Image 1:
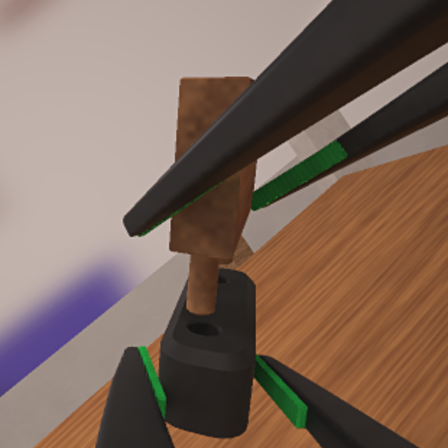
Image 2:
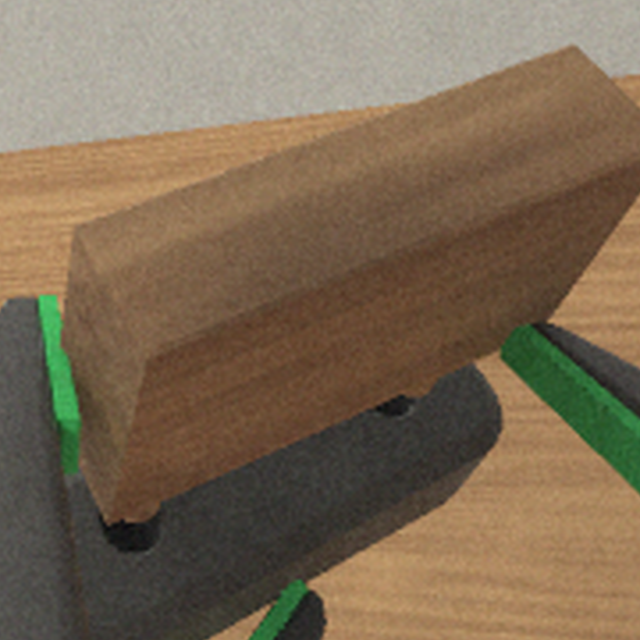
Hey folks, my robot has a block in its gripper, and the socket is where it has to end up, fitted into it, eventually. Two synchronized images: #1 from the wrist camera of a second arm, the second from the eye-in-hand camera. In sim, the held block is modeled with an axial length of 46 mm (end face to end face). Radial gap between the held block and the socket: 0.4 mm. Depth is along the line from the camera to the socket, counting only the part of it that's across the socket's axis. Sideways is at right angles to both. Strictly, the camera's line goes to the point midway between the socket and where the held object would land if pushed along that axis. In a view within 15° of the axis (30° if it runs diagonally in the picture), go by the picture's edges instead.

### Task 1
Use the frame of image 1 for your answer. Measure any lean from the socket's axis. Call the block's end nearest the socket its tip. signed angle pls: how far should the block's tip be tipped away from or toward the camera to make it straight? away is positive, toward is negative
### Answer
-2.3°

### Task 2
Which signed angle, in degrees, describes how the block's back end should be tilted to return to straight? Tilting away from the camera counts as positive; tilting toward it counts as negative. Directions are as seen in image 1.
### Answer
+2.3°

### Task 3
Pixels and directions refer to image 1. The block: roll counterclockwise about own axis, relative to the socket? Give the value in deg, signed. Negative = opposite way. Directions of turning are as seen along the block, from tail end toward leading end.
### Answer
-3.5

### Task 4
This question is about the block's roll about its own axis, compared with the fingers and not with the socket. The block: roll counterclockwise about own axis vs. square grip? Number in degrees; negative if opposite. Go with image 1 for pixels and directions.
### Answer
24.3
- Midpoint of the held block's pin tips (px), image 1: (212, 283)
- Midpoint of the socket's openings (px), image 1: (210, 300)
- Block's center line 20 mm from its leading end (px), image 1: (219, 199)
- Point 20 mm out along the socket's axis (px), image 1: (218, 217)
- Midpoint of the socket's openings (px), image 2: (265, 450)
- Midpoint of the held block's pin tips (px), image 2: (274, 432)
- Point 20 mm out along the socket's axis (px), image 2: (310, 359)
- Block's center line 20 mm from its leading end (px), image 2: (315, 340)
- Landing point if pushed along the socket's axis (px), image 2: (265, 449)
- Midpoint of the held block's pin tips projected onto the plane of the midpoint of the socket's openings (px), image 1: (210, 299)

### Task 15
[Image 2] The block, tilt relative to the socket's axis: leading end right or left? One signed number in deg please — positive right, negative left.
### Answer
1.2

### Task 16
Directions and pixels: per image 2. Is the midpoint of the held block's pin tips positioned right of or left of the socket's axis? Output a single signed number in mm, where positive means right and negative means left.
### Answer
0.0
